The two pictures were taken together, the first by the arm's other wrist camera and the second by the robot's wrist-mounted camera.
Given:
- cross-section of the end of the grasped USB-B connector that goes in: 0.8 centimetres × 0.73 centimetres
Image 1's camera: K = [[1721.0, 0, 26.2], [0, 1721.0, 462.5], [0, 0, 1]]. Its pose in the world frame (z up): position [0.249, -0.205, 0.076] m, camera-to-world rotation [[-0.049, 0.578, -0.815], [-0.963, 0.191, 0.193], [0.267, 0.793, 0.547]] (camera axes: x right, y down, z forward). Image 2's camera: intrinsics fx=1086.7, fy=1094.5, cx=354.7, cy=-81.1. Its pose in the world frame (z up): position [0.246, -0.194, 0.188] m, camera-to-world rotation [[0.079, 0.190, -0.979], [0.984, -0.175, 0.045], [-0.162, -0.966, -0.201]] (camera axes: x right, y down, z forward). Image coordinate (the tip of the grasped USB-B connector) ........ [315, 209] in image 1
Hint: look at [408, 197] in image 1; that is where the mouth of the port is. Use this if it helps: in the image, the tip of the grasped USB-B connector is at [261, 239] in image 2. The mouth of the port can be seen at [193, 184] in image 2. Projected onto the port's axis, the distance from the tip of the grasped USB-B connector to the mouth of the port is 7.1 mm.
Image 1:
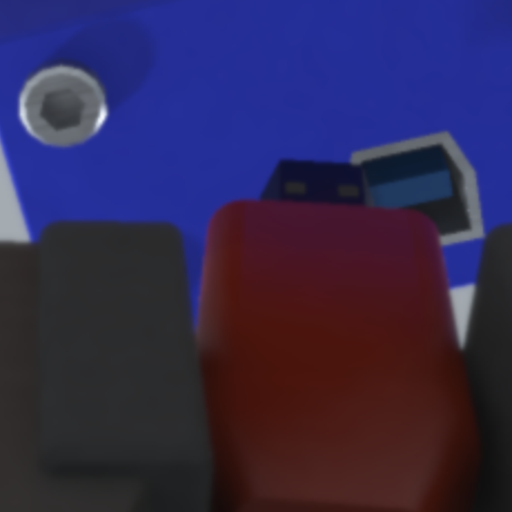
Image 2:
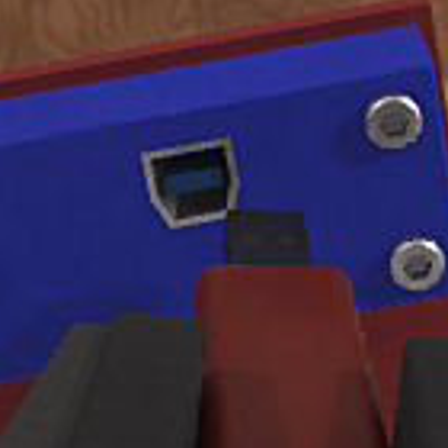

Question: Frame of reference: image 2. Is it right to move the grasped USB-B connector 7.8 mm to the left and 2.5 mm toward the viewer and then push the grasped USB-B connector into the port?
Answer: No. Swing the grasped USB-B connector's back end 4.7° to the left and 5.3° toward the viewer, pivoting on its tip. Roll it 15.8° anticlockwise, as seen from its back end. Then make that move, and guide it straight in.
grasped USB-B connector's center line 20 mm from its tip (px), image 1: [319, 331]
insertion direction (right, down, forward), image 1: [0.05, -0.58, 0.81]
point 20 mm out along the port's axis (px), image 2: [179, 276]
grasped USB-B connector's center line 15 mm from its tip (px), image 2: [272, 331]
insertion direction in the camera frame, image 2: [-0.08, -0.19, 0.98]
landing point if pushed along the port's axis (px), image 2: [261, 209]
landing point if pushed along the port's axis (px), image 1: [306, 165]
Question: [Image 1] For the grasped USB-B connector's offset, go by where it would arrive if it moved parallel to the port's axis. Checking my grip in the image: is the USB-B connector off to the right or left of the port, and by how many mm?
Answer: Left, 6.6 mm
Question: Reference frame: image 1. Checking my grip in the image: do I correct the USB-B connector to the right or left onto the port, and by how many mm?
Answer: Right, 6.6 mm
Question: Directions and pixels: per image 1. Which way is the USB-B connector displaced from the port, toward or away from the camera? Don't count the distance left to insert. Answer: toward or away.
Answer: toward
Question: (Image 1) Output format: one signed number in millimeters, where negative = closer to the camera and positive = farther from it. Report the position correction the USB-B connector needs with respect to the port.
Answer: 4.8
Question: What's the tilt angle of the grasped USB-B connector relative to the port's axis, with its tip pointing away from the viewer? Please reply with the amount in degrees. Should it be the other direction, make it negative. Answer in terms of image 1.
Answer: +6.5
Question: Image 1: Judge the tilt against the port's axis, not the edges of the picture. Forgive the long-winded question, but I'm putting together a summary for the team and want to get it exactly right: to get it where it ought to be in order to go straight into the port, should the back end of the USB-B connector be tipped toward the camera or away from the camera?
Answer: Away
